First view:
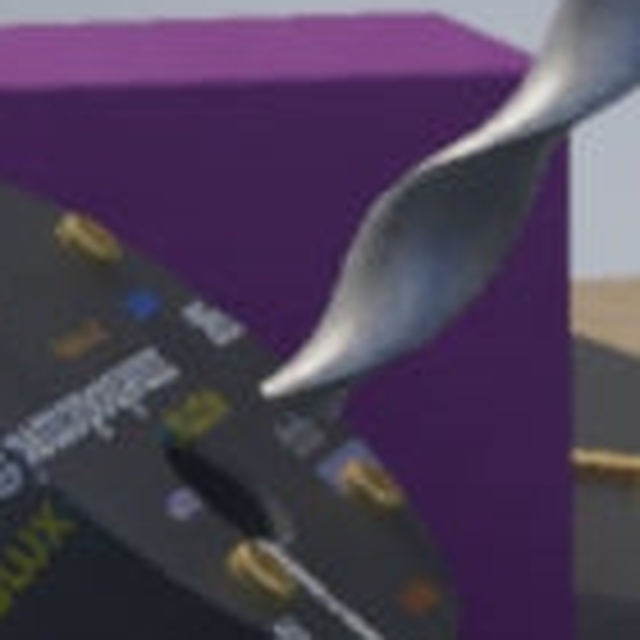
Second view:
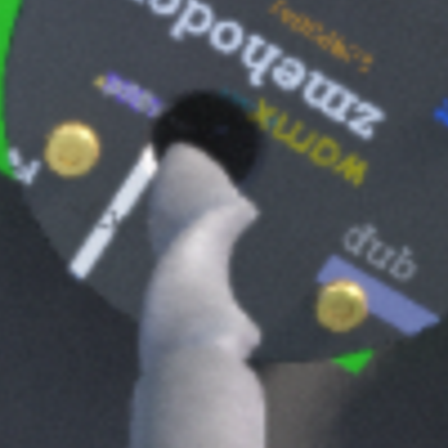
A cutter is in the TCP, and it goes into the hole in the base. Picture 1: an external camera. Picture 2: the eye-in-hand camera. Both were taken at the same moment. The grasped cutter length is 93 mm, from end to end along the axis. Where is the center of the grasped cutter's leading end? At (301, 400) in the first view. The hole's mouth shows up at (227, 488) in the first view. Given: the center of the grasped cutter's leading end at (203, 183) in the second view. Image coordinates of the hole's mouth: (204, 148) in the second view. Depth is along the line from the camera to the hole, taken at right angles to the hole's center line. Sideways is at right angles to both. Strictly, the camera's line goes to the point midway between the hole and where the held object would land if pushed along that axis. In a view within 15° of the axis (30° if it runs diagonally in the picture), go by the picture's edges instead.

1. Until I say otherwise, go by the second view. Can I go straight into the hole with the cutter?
Yes. It's lined up and straight, so slide it straight in.

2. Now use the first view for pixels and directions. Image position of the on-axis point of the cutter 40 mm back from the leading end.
(577, 70)

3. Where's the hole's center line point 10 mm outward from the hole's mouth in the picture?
(294, 408)

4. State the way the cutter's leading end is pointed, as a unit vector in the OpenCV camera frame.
[-0.55, 0.77, 0.33]

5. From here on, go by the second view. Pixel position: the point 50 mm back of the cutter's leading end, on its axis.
(198, 391)

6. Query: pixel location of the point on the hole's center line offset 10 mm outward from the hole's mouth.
(203, 180)

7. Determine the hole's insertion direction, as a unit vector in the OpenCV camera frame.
[0.04, -0.52, 0.85]

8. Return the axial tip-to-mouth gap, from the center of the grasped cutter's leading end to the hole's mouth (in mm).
11.1 mm

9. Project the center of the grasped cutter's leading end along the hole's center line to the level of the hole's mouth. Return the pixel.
(204, 148)

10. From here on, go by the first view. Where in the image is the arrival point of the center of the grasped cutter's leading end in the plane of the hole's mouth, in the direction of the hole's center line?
(227, 488)
